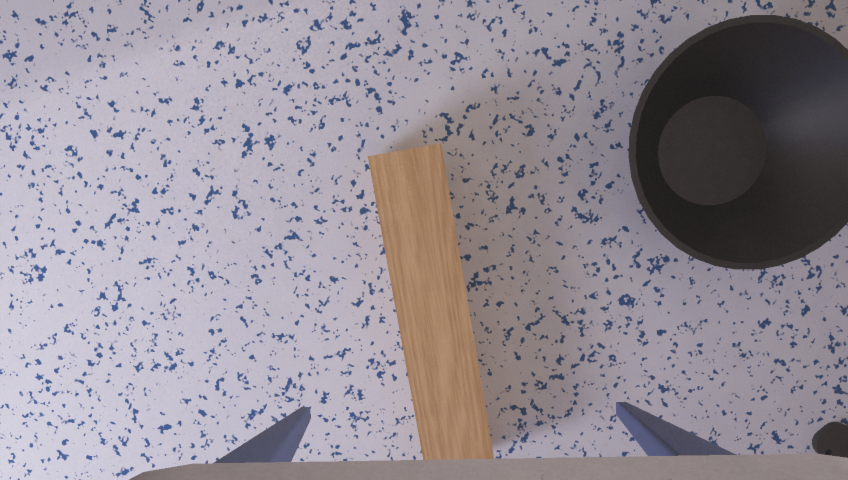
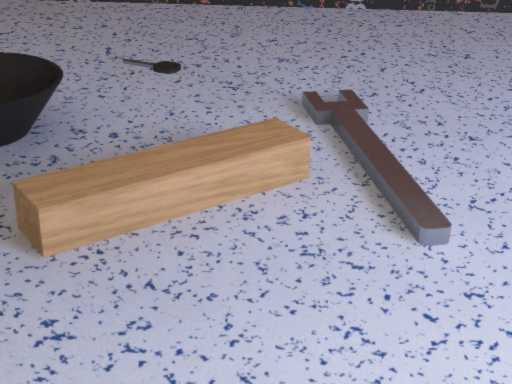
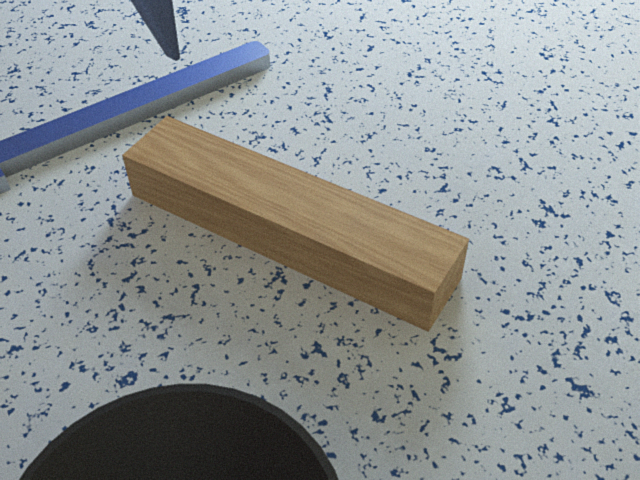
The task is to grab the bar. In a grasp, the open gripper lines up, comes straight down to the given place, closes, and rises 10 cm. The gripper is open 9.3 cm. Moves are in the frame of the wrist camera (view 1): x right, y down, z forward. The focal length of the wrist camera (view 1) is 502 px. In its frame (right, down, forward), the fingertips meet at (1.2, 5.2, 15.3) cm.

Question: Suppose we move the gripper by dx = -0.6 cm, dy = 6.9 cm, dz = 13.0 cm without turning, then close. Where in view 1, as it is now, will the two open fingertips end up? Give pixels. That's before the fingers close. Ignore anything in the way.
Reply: (352, 454) and (517, 452)

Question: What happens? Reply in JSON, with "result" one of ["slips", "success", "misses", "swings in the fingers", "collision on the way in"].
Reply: {"result": "success"}
